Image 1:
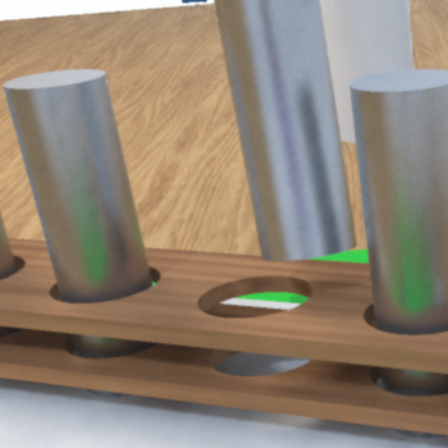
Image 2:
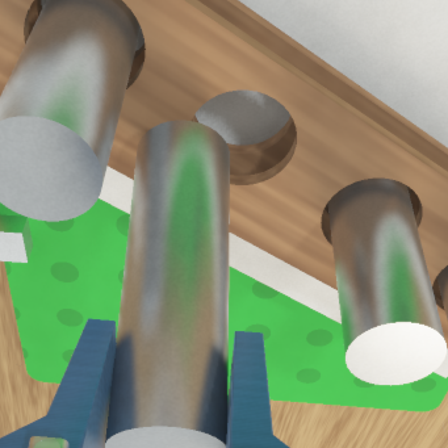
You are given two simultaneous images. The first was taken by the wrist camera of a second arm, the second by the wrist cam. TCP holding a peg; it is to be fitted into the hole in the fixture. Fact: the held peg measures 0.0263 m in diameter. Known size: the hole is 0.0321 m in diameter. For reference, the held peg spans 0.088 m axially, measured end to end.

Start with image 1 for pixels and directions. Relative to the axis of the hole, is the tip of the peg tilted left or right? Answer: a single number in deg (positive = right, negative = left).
1.4
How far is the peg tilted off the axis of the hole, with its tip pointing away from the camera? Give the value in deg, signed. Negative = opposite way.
-10.2
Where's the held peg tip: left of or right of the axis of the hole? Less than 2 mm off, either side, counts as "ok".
Right
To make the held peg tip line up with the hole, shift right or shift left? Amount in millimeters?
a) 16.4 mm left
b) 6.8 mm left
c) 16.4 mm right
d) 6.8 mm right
a
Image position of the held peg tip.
(309, 251)
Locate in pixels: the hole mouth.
(255, 296)
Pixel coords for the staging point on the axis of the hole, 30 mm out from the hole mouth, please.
(237, 187)
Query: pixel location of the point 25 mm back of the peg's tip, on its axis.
(293, 156)
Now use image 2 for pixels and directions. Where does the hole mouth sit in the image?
(242, 140)
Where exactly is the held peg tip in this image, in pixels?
(183, 156)
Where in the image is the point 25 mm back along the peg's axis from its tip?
(179, 225)
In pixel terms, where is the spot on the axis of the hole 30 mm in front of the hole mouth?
(240, 204)
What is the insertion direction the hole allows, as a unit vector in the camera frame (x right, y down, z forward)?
[0.04, -0.74, 0.67]
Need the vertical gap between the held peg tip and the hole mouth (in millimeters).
11.0
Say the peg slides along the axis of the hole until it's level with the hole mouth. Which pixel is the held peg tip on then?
(186, 134)
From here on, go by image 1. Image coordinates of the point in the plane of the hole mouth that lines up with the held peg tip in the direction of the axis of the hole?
(314, 289)
